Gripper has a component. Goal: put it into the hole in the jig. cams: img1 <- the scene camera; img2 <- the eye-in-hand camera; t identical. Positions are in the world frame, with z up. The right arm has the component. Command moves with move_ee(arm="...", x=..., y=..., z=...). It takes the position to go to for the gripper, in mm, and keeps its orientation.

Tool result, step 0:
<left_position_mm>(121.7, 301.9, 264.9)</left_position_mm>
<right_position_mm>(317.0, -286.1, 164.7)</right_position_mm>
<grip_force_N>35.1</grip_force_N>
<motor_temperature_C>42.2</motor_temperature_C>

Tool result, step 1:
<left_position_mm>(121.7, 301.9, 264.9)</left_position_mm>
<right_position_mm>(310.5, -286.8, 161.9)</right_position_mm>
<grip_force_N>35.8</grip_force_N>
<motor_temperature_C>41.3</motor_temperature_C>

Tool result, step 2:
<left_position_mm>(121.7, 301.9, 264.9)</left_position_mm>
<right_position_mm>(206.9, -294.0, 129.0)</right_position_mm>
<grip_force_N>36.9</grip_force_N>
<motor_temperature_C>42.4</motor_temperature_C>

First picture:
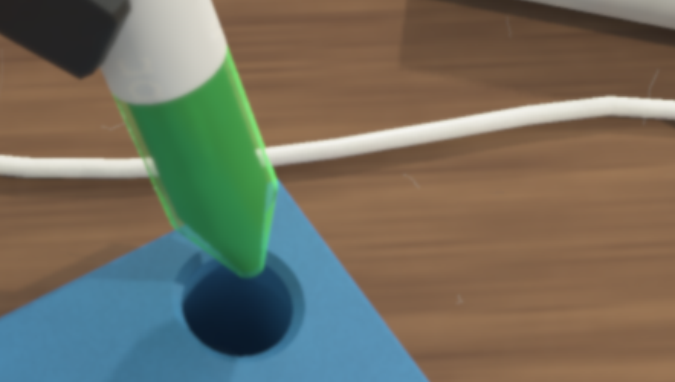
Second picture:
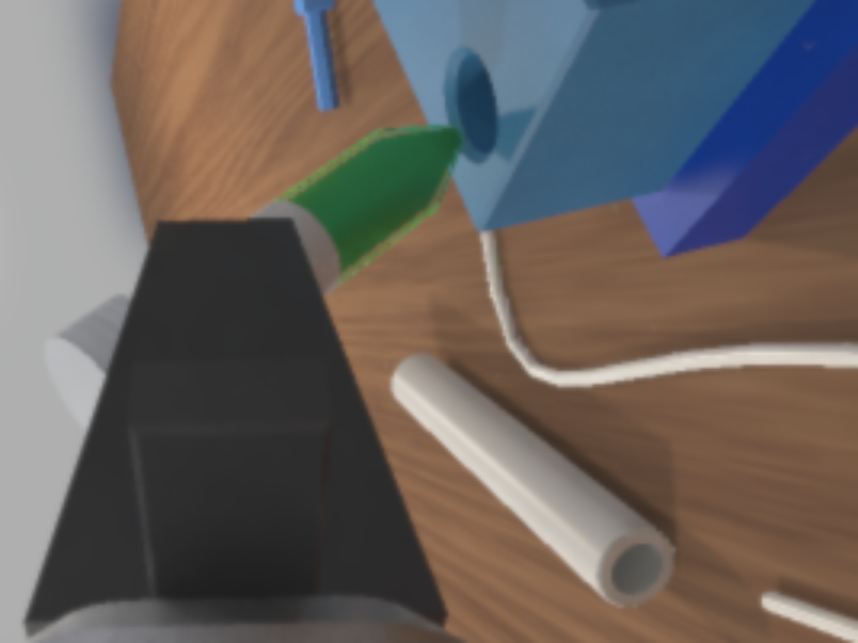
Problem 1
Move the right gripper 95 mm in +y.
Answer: move_ee(arm="right", x=206.9, y=-199.0, z=129.0)
